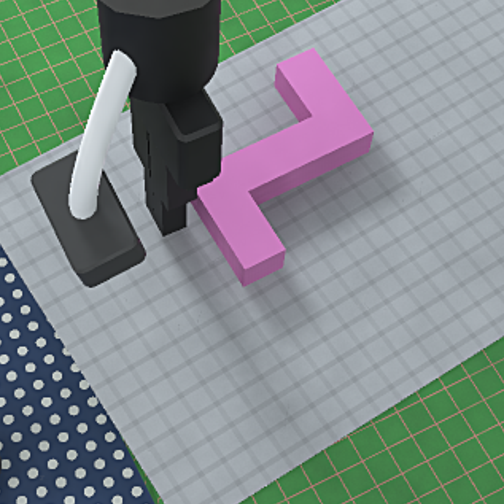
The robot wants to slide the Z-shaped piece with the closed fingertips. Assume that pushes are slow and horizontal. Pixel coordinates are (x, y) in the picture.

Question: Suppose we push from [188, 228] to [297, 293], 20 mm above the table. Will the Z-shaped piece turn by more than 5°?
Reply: Yes
